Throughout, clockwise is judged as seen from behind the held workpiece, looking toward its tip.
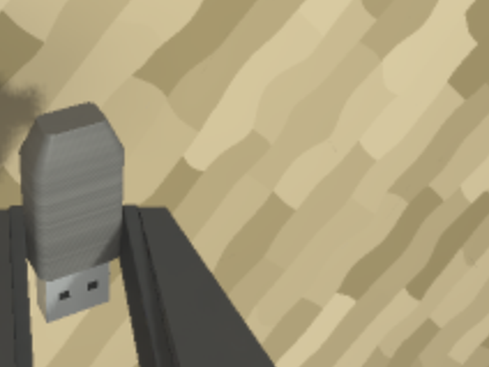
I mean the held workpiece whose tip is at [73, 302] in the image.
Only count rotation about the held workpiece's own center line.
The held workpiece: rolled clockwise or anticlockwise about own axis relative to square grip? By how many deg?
anticlockwise, 19°
